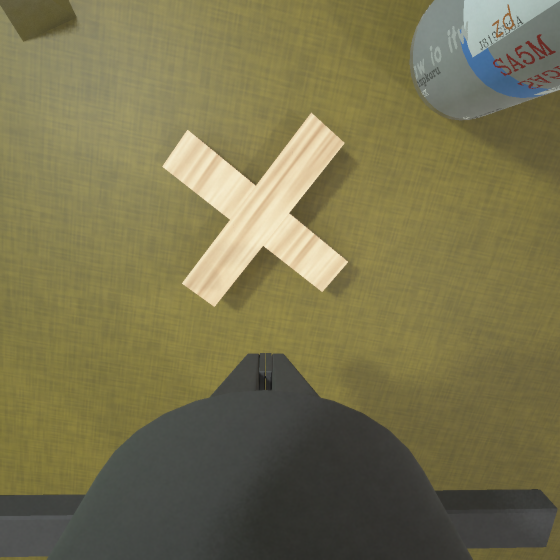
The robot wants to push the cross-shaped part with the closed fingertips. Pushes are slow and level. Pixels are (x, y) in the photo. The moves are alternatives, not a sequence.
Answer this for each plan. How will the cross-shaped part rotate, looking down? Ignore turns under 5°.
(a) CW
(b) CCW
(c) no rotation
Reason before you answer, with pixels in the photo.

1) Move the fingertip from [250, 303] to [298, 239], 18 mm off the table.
Center of mass: [259, 215]
Looking along the push, its line passes 28 mm right of the center of mass.
Pushing on the right turns it counterclockwise.
Answer: b

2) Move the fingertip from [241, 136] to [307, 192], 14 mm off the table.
Center of mass: [259, 215]
Looking along the push, its line passes 30 mm left of the center of mass.
Pushing on the left turns it clockwise.
Answer: a

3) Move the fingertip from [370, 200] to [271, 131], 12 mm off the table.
Center of mass: [259, 215]
Looking along the push, its line passes 45 mm right of the center of mass.
Pushing on the right turns it counterclockwise.
Answer: b

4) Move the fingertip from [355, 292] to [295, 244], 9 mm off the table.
Center of mass: [259, 215]
The line of the push goes through the center of mass.
That leaves almost no lever to turn it.
Answer: c

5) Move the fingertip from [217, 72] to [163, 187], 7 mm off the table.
Center of mass: [259, 215]
Looking along the push, its line passes 61 mm right of the center of mass.
Pushing on the right turns it counterclockwise.
Answer: b
